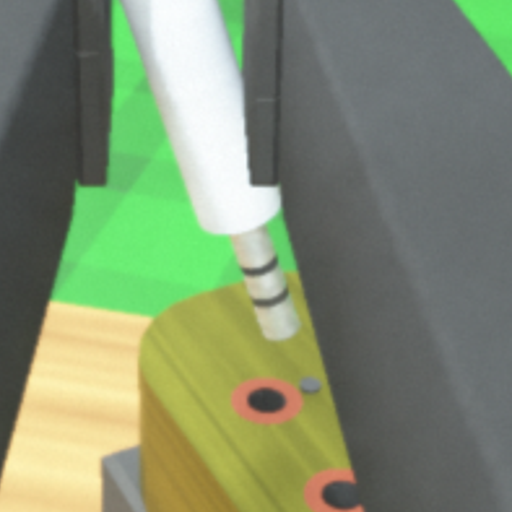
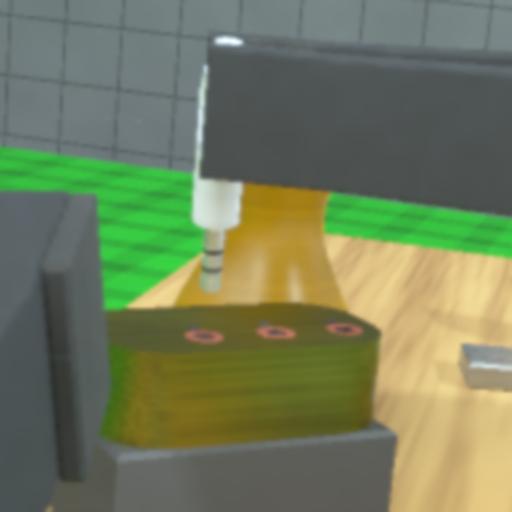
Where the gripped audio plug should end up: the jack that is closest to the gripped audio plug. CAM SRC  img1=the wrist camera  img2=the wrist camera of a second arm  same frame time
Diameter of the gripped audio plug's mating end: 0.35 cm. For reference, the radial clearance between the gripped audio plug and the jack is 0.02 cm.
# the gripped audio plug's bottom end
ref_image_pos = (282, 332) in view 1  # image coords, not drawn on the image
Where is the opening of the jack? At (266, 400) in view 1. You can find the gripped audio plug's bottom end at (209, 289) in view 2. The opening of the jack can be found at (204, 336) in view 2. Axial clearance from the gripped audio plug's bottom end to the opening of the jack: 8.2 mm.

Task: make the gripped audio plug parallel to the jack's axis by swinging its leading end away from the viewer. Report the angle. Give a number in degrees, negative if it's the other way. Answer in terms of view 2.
-17
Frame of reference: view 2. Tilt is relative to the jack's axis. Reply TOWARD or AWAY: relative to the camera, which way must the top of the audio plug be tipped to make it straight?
AWAY
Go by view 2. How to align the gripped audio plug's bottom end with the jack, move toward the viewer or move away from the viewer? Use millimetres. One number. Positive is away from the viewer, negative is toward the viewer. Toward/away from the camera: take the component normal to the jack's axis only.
-1
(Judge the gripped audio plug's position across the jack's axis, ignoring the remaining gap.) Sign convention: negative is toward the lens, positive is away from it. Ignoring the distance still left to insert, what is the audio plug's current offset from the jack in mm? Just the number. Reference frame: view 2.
1
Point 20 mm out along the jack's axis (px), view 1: (271, 222)
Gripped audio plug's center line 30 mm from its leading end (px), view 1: (187, 54)
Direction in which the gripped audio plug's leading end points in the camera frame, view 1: [0.30, 0.86, 0.41]
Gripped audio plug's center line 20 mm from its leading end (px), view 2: (217, 187)
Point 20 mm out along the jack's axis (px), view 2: (213, 224)
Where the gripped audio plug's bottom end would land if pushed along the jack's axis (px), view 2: (206, 334)
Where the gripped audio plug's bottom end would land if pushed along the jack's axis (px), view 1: (280, 402)
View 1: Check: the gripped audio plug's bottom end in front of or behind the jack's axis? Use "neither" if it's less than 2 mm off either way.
neither
